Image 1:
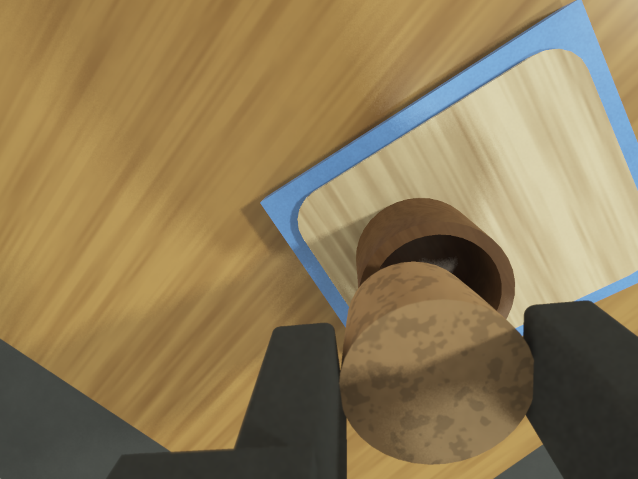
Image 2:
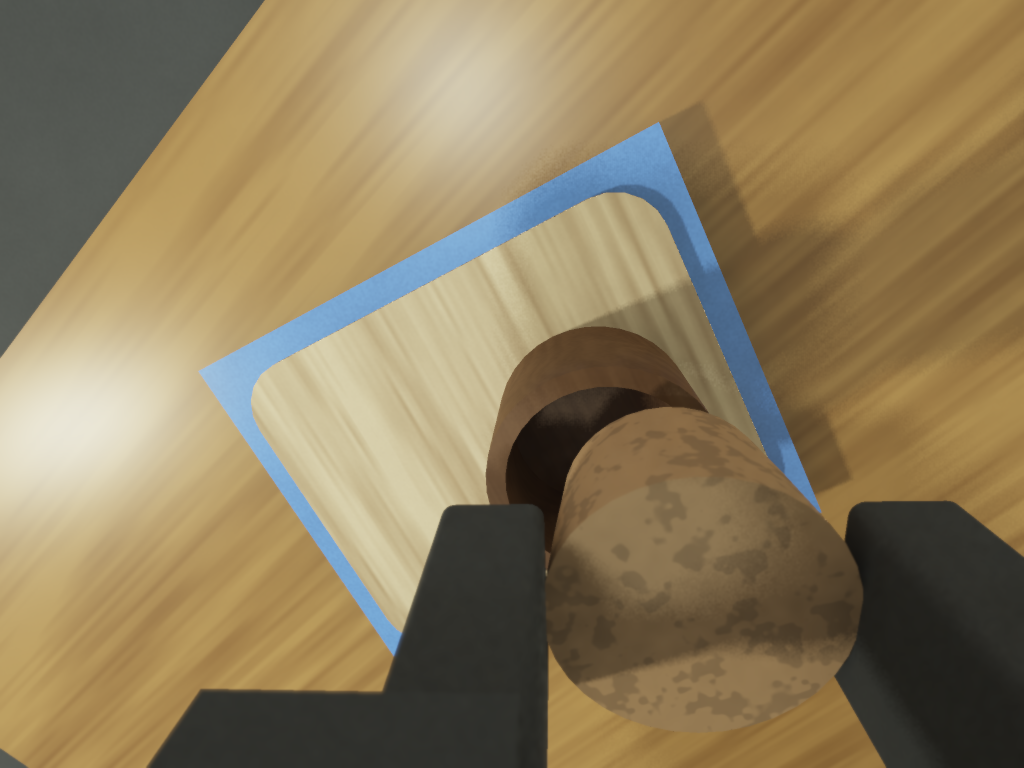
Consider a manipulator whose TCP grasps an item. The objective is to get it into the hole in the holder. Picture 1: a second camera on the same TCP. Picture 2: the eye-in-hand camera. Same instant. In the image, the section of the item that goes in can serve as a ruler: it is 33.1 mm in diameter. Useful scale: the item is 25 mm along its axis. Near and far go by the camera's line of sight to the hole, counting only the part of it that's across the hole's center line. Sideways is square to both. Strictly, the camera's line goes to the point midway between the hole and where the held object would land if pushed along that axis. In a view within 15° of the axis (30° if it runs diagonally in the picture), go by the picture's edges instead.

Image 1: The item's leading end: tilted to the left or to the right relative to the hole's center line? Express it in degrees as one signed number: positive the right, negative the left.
-2

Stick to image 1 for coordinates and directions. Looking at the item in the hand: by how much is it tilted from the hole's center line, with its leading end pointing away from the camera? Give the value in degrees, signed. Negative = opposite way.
1

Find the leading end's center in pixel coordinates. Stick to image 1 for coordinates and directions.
(410, 320)

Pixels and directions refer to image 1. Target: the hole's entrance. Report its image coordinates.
(435, 295)

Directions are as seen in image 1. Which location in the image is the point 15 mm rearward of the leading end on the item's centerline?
(423, 356)

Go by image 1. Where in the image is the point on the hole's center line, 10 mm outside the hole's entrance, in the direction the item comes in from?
(445, 314)

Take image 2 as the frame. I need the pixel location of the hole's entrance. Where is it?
(605, 482)

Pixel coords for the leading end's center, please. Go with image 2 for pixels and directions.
(665, 501)

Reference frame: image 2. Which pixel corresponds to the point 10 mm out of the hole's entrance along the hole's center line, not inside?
(611, 513)

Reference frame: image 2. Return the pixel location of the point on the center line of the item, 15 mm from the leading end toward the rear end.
(682, 562)

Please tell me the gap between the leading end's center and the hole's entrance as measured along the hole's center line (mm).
9.2 mm

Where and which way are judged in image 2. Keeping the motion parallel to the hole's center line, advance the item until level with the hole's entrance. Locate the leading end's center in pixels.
(655, 473)

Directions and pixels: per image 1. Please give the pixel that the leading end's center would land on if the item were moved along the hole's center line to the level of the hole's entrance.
(404, 303)
